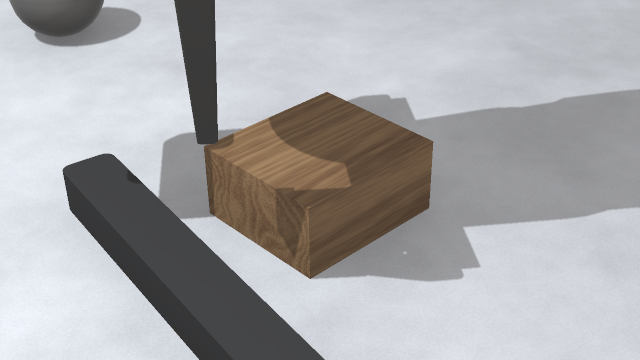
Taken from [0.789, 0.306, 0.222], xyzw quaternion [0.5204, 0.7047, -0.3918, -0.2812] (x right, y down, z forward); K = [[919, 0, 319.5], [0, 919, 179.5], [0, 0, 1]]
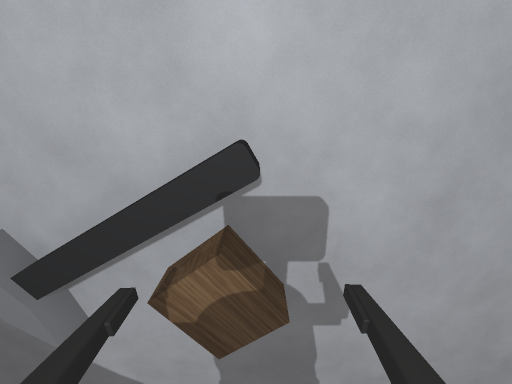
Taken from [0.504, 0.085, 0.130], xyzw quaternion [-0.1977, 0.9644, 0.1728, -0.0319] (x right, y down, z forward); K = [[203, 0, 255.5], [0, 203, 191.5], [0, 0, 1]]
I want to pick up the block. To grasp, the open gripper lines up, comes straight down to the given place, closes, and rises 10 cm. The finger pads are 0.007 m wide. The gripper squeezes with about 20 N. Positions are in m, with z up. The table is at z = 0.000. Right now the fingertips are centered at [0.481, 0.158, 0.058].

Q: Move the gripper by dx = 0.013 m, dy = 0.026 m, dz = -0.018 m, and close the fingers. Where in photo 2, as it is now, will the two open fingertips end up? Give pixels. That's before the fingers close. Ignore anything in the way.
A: [123, 291] and [287, 288]

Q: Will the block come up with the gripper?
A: No.

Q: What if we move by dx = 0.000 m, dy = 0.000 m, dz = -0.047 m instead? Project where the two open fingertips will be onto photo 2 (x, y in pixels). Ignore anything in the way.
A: [175, 236] and [315, 234]

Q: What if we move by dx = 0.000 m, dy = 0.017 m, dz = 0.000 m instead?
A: [130, 316] and [324, 314]

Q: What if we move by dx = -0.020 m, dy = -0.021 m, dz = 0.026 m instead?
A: [168, 330] and [464, 327]

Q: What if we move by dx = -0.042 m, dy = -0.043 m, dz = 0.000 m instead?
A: [255, 252] and [483, 248]
